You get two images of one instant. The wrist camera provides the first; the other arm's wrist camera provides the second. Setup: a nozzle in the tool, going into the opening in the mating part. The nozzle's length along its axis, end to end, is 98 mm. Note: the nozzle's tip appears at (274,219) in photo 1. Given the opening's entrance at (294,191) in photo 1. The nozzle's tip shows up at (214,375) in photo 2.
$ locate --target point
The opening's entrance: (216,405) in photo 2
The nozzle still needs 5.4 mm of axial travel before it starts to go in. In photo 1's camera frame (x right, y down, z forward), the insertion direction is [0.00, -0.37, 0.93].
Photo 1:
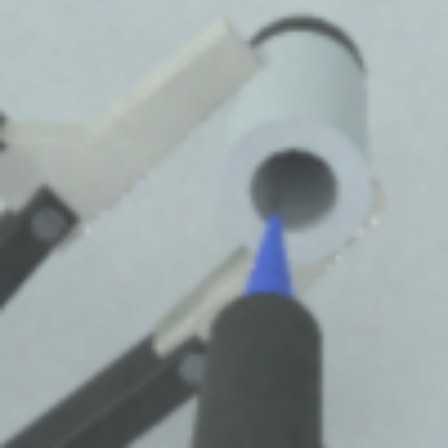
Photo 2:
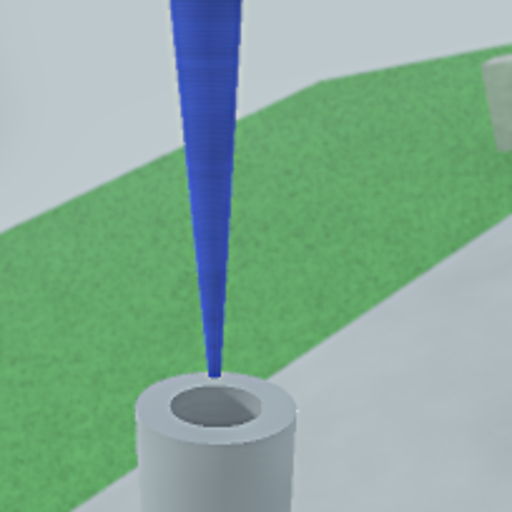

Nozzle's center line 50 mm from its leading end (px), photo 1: (262,374)
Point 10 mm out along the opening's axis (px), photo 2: (217,329)
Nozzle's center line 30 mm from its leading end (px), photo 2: (208,102)
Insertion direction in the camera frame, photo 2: [-0.04, 0.84, 0.54]
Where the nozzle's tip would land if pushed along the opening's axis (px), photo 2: (214,416)
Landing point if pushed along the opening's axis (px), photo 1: (276,205)
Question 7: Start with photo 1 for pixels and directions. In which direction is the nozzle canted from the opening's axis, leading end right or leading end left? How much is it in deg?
0°
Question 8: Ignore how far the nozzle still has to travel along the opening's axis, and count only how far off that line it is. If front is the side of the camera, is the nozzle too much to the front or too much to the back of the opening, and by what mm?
Too much to the back, 2.0 mm.
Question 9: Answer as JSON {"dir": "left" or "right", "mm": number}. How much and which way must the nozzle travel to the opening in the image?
{"dir": "right", "mm": 2.2}
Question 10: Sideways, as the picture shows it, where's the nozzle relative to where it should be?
Too far left
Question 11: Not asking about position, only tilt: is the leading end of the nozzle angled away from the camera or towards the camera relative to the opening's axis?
Away
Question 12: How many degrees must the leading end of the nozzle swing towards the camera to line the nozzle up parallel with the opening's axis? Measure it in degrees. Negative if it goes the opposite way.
3
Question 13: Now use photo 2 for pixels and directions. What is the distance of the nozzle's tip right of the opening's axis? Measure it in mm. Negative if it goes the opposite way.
-0.3
